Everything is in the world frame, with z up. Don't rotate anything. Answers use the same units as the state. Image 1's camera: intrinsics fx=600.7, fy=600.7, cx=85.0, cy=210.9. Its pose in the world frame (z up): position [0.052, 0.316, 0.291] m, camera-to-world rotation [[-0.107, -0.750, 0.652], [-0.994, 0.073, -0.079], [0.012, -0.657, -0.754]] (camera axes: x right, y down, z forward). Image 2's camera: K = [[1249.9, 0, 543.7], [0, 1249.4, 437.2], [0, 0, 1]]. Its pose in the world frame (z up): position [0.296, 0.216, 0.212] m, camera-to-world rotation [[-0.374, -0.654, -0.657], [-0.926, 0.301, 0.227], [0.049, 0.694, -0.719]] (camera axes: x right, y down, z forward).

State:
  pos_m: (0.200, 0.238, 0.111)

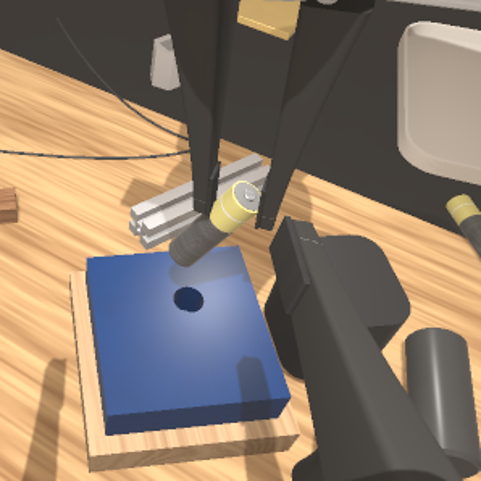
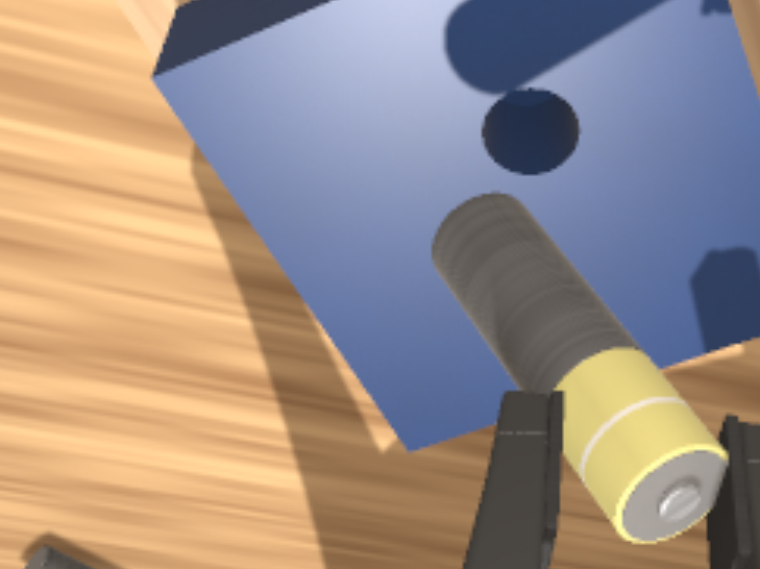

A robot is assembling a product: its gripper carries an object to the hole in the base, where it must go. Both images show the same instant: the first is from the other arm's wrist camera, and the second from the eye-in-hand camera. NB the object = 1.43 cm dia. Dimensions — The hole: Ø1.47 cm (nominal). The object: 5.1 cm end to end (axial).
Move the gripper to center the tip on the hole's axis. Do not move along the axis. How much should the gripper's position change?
(-0.005, -0.006, 0.000)
